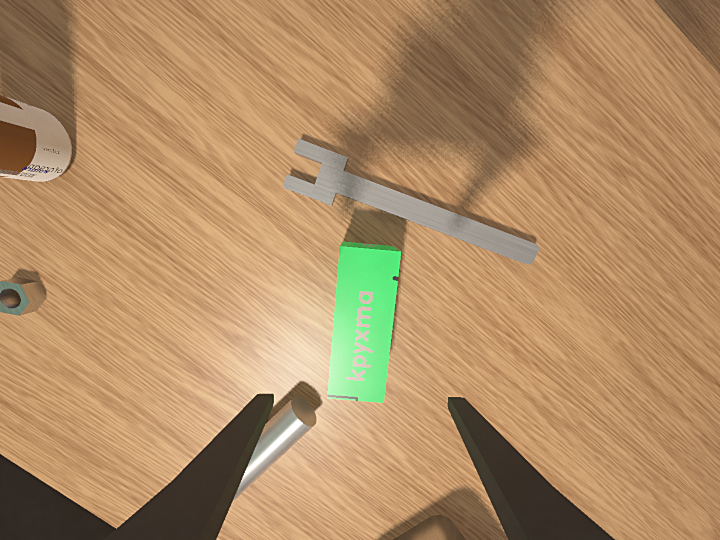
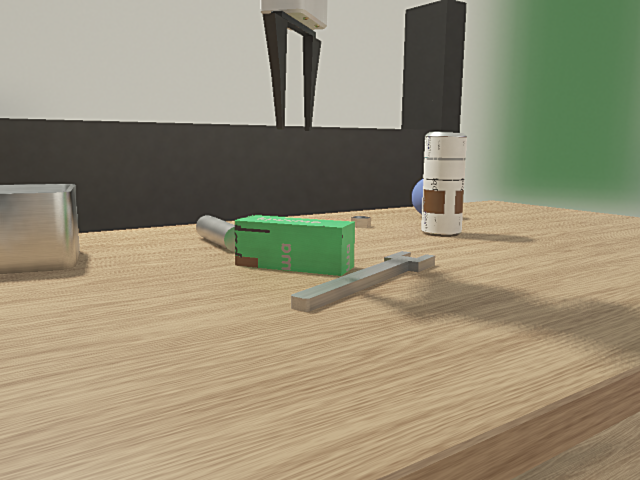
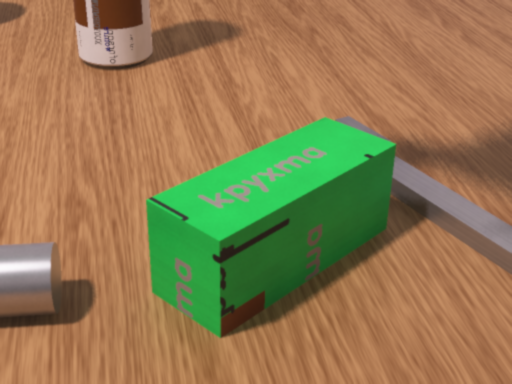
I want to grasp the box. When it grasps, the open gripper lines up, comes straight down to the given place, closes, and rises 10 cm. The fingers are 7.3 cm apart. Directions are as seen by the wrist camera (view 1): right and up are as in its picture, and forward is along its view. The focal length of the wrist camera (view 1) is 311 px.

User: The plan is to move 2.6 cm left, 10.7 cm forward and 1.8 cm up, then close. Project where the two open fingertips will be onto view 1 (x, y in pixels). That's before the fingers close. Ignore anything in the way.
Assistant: (278, 317) and (374, 319)

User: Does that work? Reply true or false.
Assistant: false

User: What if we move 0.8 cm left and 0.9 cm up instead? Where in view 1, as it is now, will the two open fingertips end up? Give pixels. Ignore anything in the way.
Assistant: (253, 377) and (427, 381)

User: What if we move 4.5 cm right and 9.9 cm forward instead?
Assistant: (372, 342) and (470, 344)

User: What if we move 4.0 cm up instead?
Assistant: (273, 303) and (447, 307)

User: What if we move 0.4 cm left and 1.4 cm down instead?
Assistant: (264, 433) and (438, 435)
